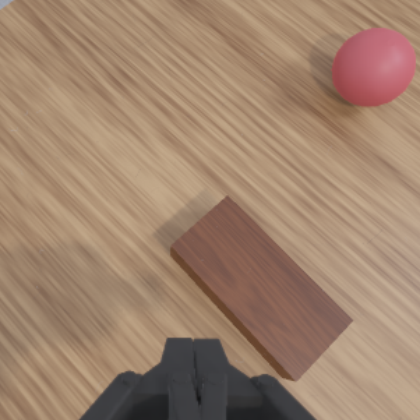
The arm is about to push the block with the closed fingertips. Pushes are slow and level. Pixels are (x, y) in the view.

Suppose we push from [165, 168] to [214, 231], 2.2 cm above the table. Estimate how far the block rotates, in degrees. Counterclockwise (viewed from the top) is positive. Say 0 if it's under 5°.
0

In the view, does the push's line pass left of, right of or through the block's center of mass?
Through it

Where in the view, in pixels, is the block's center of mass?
[254, 285]

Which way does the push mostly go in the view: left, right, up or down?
down
